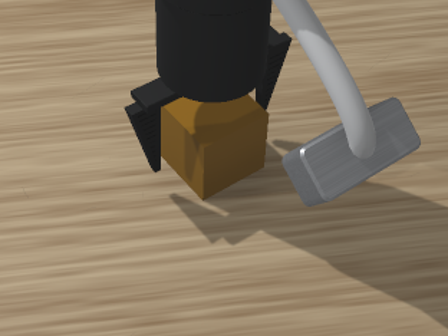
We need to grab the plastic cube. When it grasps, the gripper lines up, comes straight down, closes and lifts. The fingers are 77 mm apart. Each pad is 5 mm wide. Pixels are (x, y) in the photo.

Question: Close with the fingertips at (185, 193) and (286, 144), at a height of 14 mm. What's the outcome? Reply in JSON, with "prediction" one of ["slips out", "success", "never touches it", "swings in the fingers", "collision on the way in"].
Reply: {"prediction": "success"}
